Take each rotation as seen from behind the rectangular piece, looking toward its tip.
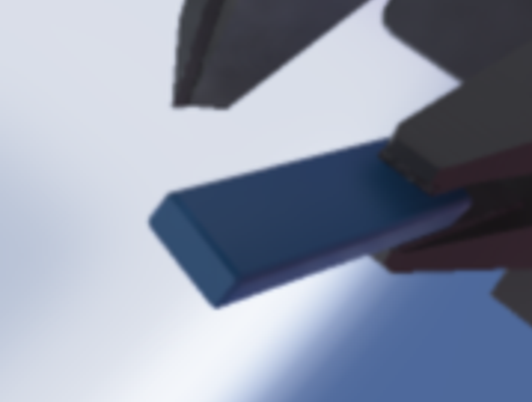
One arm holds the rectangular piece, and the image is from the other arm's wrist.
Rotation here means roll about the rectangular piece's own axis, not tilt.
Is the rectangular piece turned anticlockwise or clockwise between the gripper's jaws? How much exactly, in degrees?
12.5° anticlockwise
